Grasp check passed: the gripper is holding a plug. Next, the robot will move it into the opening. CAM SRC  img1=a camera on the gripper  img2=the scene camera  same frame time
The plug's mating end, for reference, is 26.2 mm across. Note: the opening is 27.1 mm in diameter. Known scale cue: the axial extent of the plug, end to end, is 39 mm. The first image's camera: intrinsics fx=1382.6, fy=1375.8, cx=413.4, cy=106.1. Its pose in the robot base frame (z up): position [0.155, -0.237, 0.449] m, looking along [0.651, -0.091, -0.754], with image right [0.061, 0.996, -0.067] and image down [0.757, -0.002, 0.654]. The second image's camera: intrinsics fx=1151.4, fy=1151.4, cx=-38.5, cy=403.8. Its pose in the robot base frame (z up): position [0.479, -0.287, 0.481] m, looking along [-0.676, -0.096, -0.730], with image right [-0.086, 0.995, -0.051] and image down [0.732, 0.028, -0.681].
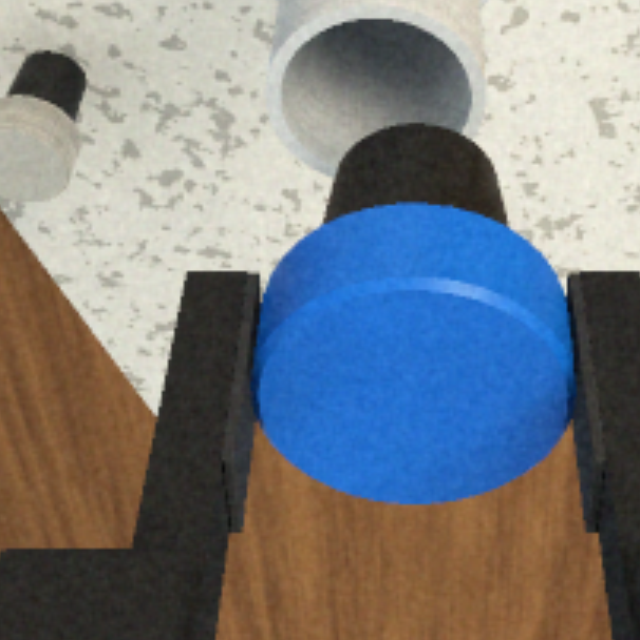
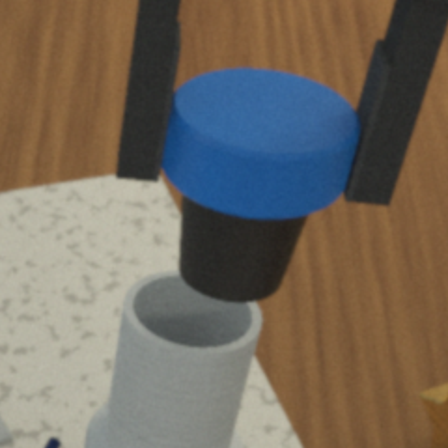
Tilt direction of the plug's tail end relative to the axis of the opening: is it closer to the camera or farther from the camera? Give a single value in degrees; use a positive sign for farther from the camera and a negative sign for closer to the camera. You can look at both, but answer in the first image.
0
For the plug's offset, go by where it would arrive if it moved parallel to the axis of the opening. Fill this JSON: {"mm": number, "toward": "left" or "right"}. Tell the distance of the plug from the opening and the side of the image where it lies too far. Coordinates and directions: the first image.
{"mm": 5.8, "toward": "right"}
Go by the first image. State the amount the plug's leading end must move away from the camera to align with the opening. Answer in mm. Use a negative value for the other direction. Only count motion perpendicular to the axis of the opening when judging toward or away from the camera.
-4.6
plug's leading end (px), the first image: [416, 189]
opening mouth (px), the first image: [375, 99]
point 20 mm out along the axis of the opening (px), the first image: [372, 187]
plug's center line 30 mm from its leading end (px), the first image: [413, 349]
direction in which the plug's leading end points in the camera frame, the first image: [0.01, -0.58, 0.82]
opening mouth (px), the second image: [192, 310]
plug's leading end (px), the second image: [230, 272]
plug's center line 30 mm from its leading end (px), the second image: [256, 147]
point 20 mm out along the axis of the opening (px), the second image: [207, 236]
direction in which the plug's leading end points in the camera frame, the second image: [-0.02, 0.75, 0.67]
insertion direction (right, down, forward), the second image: [-0.03, 0.74, 0.67]
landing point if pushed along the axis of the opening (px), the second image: [218, 325]
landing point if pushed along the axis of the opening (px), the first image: [416, 126]
